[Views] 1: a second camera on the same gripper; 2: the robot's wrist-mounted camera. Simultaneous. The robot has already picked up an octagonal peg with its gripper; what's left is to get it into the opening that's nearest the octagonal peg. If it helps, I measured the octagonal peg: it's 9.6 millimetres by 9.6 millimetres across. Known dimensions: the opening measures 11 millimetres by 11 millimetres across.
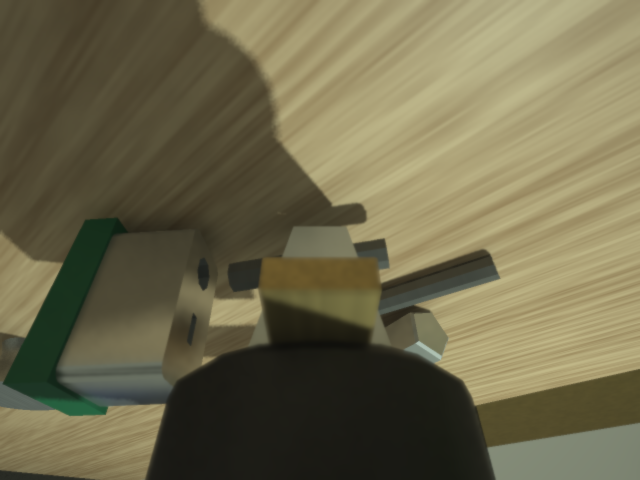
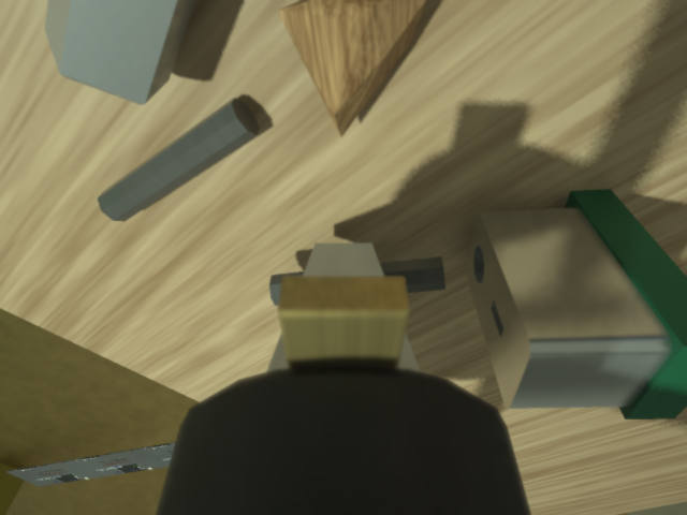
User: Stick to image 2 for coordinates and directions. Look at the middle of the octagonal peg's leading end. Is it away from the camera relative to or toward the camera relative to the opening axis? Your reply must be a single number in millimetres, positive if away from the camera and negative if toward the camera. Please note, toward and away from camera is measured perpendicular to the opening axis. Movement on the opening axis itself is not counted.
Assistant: -1.4

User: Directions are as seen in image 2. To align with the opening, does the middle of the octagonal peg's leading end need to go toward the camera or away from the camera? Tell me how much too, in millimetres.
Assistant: Away, 1.4 mm

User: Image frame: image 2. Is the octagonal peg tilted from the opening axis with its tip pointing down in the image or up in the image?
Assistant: Up

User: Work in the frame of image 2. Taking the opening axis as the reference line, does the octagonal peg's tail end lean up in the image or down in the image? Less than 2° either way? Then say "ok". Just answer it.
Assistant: Down

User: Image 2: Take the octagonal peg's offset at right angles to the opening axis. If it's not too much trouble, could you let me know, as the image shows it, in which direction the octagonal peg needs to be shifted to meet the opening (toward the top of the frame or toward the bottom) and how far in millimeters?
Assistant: Toward the top of the frame, 2.1 mm

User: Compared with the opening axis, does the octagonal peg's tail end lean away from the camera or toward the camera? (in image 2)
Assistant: Away

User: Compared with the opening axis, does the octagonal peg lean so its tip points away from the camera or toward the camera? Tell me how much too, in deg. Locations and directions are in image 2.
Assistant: Toward, 6.4°

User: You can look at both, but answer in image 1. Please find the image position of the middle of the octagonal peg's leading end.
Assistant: [233, 277]

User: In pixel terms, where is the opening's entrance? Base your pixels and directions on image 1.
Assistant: [203, 274]

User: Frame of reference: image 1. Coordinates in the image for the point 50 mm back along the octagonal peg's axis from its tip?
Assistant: [380, 254]

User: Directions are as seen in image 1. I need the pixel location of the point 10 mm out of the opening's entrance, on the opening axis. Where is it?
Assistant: [232, 272]

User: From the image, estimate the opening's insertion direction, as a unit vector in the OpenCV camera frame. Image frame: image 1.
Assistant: [-1.00, 0.06, 0.04]

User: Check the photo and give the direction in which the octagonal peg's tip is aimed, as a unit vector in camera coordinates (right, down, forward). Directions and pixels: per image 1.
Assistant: [-0.98, 0.16, 0.12]

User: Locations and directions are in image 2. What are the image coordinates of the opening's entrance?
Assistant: [478, 264]

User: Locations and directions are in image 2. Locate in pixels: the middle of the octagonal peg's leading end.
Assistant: [443, 272]

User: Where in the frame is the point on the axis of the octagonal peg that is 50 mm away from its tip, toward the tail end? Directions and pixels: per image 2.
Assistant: [281, 289]

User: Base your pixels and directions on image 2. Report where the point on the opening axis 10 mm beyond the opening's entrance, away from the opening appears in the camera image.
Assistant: [444, 265]

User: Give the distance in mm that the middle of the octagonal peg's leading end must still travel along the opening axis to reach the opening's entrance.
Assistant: 10.8 mm

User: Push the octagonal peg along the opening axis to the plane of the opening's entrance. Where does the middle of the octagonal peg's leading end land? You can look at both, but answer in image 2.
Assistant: [480, 271]

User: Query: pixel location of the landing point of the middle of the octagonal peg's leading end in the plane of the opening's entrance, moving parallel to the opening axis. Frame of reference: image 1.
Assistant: [201, 279]
